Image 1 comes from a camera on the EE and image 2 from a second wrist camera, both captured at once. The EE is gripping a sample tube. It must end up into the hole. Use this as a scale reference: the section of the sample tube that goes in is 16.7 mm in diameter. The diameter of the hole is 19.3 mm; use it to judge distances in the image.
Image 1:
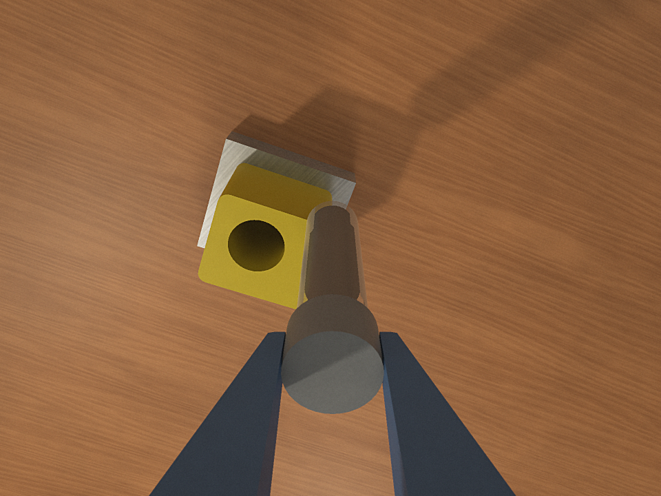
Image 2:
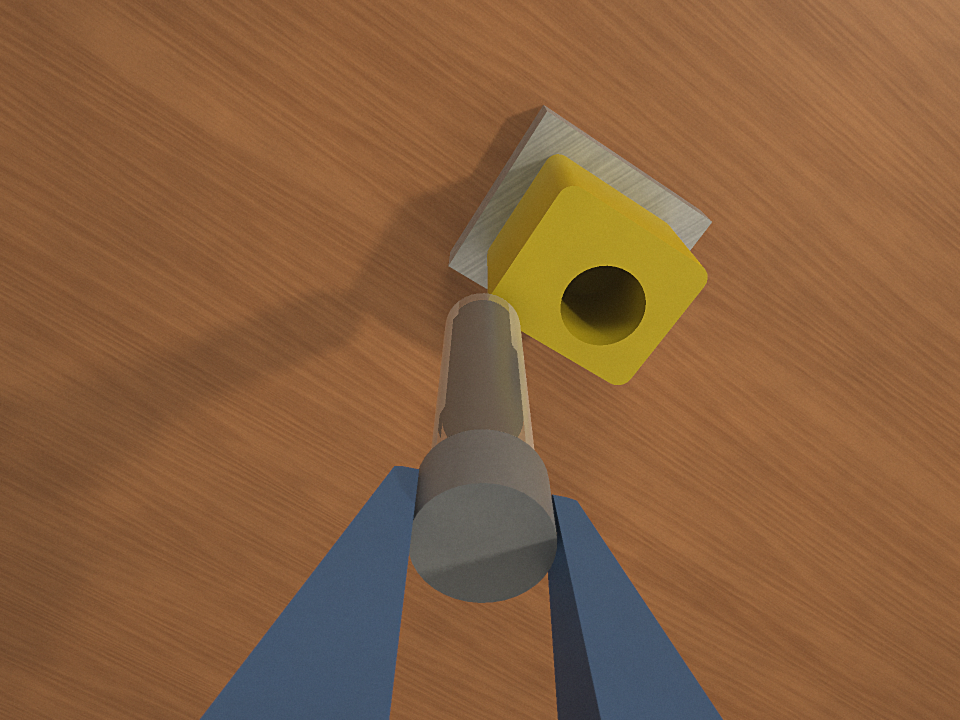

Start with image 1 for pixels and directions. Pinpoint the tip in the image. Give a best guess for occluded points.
[332, 224]

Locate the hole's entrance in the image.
[256, 246]

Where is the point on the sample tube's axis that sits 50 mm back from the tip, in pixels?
[332, 304]

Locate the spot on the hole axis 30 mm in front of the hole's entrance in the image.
[242, 290]

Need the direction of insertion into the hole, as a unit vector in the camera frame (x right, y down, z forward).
[0.00, -0.43, 0.91]

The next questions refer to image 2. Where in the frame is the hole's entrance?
[603, 306]

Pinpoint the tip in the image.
[482, 326]

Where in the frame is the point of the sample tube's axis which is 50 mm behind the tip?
[482, 444]

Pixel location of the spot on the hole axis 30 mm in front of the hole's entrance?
[625, 363]

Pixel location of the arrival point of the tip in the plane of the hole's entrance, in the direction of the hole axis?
[482, 321]

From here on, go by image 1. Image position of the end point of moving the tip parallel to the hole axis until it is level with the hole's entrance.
[332, 220]

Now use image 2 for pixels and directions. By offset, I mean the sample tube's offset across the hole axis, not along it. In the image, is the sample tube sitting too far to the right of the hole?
No

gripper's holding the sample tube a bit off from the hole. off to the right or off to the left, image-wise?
to the left

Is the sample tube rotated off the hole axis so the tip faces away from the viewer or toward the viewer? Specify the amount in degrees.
0°

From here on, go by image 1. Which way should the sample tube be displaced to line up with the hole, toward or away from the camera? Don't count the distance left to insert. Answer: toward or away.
away

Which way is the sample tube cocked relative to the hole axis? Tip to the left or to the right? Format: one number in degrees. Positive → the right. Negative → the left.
0
